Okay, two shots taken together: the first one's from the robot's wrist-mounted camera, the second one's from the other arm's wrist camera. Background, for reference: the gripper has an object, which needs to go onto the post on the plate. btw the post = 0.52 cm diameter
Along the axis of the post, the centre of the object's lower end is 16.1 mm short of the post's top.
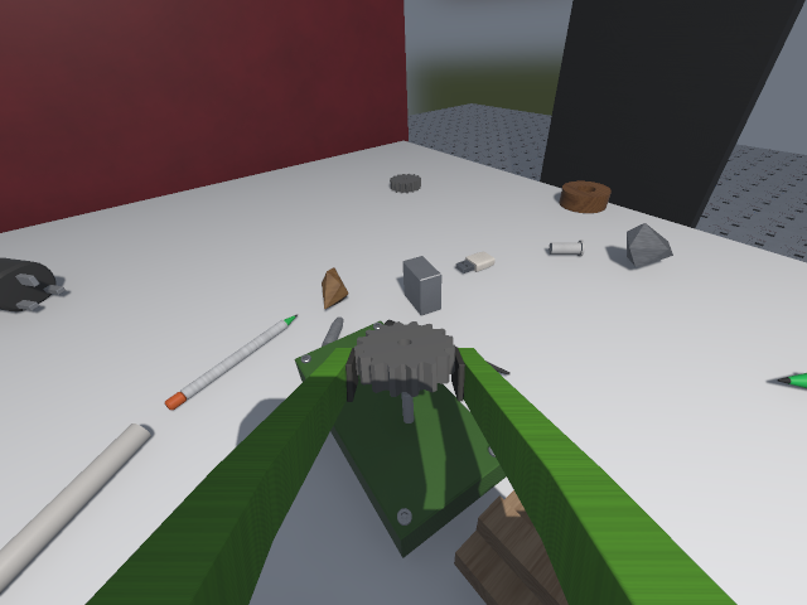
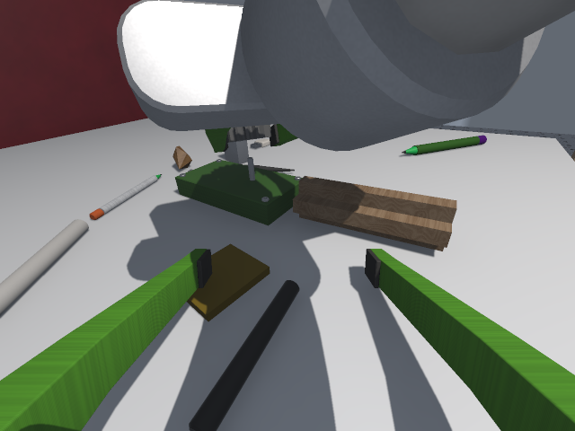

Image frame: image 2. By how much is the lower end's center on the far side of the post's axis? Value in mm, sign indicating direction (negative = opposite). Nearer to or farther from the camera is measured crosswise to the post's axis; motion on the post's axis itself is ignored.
-0.3
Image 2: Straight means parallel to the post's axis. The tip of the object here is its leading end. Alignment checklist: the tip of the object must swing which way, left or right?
left
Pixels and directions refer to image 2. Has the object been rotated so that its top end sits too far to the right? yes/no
no
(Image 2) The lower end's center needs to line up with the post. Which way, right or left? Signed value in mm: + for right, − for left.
-0.1
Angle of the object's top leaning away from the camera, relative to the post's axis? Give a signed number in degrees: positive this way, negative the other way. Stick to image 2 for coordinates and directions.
15
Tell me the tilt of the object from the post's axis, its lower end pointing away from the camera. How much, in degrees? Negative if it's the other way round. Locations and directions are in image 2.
-15
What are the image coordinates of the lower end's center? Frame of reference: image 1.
(405, 367)
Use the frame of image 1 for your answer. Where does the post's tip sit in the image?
(407, 391)
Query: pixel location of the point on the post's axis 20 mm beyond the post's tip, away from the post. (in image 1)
(405, 360)
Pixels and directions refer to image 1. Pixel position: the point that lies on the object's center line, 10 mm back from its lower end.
(404, 346)
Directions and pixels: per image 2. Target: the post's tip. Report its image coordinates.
(250, 157)
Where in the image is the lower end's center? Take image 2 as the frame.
(248, 139)
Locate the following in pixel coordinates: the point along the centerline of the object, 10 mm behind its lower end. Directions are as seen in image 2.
(246, 127)
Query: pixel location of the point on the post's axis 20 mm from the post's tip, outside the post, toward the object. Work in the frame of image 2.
(247, 135)
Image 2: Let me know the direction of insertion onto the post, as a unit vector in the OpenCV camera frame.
[0.04, 0.86, 0.51]
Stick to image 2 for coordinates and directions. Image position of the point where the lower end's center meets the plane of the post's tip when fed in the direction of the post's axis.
(250, 157)
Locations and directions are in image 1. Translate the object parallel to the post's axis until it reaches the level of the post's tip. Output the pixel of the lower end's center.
(407, 392)
